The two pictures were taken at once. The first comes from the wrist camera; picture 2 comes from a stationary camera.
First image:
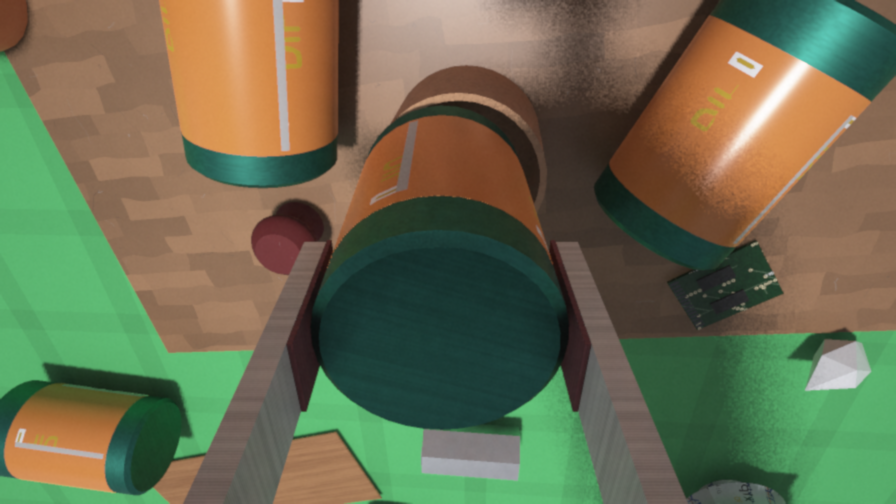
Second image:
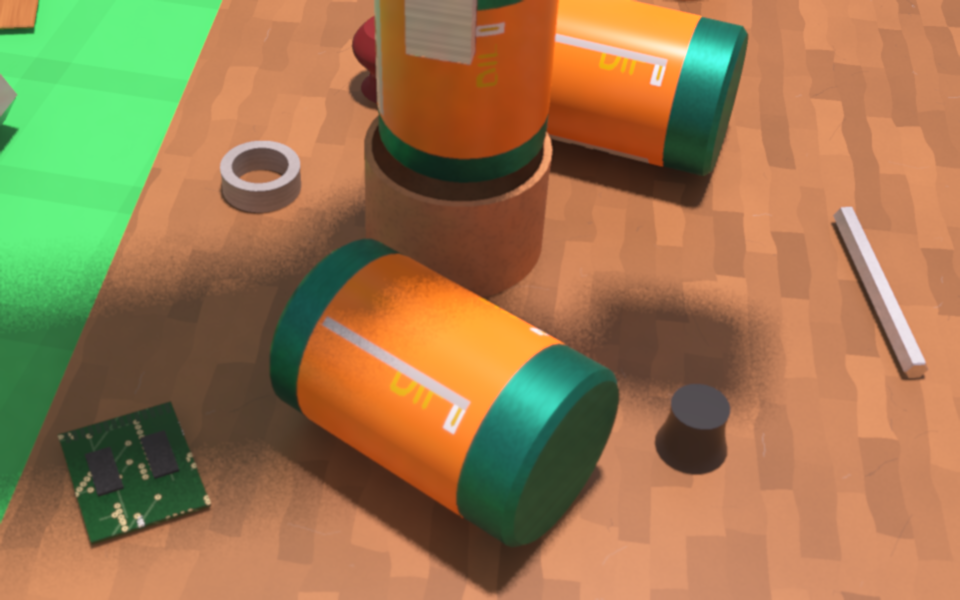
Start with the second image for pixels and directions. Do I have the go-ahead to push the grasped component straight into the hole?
Not yet. Tilt the grasped component's tail end 5° away from the viewer, pivoting on its leading end. Move the grasped component 1 mm to the left and 5 mm toward the viewer. Then guide it straight in.
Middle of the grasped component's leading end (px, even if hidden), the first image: (442, 182)
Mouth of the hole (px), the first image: (459, 180)
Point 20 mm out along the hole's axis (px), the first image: (454, 210)
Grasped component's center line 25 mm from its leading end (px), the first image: (442, 221)
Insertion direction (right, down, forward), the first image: [0.09, -0.54, 0.84]
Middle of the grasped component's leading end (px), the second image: (462, 128)
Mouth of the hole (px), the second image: (458, 145)
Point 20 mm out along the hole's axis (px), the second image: (460, 87)
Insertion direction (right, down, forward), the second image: [-0.04, 0.71, 0.70]
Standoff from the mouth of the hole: 2 mm
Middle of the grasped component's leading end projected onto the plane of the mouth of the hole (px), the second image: (462, 135)
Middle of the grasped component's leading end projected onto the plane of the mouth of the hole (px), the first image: (443, 179)
